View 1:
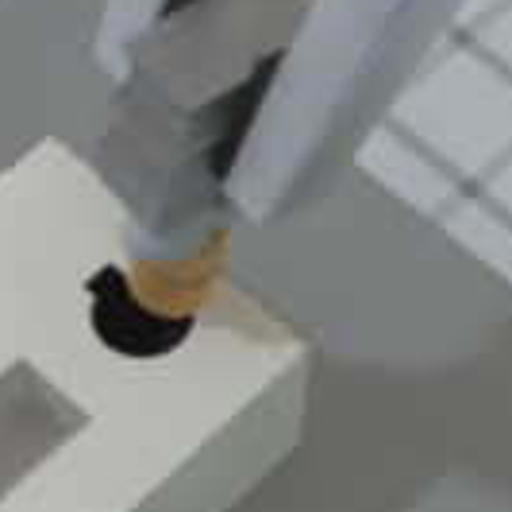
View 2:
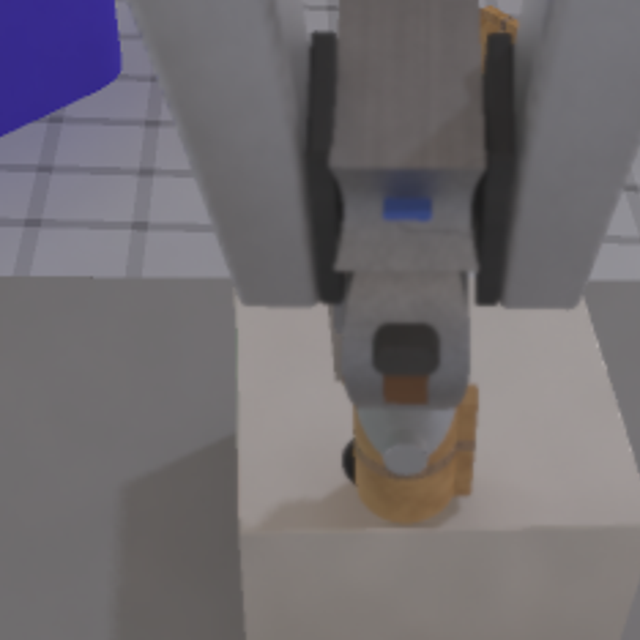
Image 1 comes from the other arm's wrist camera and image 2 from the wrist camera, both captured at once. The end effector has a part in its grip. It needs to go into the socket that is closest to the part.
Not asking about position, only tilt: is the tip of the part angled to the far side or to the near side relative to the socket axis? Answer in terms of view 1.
near side

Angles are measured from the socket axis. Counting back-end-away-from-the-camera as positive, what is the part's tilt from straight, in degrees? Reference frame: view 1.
2 degrees

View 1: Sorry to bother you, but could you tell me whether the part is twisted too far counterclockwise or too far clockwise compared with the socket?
Clockwise

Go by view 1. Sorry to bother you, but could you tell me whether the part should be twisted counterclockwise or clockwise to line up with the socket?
Counterclockwise

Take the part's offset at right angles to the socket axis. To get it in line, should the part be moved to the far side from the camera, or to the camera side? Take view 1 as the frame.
To the camera side, 4 mm.

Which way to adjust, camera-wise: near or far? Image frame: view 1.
Near.

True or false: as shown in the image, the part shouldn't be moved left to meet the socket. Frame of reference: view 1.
False

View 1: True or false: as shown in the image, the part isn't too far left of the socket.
True

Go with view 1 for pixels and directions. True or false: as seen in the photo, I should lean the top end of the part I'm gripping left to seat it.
True

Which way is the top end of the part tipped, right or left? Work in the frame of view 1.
It's tipped right.
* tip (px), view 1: [170, 282]
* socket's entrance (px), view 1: [142, 313]
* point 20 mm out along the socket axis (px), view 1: [140, 233]
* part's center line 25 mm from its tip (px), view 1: [197, 174]
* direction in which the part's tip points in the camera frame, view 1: [-0.11, 0.48, 0.87]
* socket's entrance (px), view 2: [398, 462]
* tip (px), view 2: [405, 486]
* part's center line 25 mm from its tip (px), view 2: [406, 328]
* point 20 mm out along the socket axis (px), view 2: [409, 326]
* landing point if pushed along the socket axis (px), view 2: [405, 492]
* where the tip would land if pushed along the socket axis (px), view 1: [170, 286]
